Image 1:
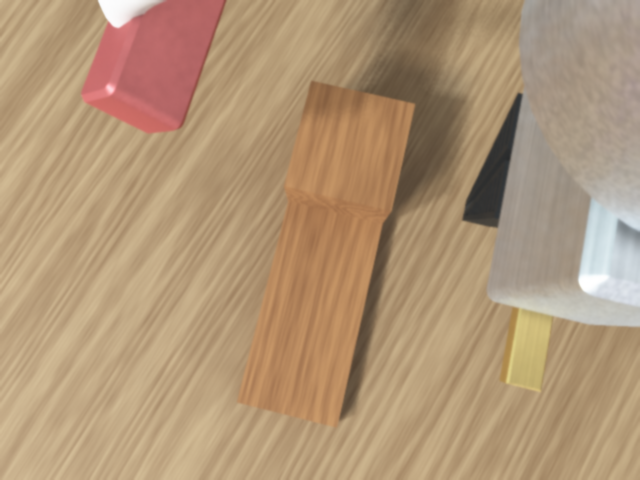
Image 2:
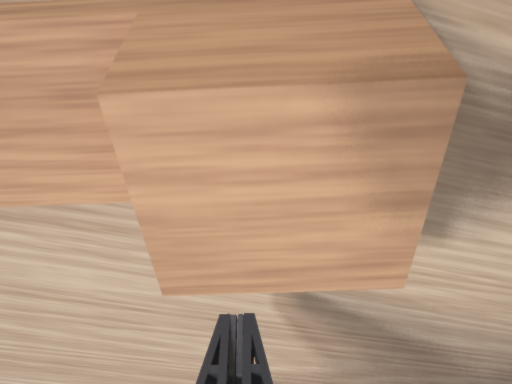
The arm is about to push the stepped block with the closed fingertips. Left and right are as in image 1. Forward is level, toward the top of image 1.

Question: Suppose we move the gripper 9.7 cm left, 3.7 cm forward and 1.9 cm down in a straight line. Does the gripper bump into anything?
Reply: Yes.
